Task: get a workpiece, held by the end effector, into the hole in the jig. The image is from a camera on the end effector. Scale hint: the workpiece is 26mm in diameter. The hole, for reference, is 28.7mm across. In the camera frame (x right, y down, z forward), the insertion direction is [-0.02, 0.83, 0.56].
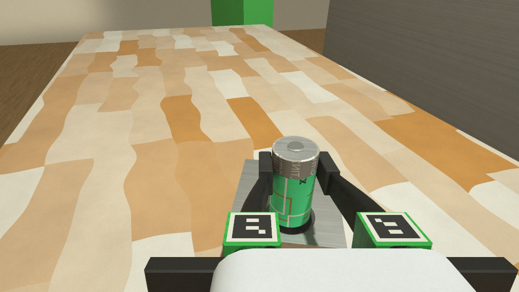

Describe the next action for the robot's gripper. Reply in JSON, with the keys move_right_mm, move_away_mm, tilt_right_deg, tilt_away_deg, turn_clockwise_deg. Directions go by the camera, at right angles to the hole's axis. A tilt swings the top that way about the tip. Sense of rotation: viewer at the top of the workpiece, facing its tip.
{"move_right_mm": 0.5, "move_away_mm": 0.5, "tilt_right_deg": 0, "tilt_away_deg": 0, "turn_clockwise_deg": 0}
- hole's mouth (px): [289, 214]
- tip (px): [289, 212]
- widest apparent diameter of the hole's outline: 44 px
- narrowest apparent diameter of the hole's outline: 32 px
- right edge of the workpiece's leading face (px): [309, 214]
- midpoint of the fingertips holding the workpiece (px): [293, 162]
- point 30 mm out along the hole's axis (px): [293, 179]
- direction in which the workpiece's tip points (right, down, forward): [-0.01, 0.83, 0.56]
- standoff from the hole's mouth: 0.0029 m
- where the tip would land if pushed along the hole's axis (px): [289, 215]
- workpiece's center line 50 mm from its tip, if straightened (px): [296, 147]
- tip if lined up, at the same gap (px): [290, 211]
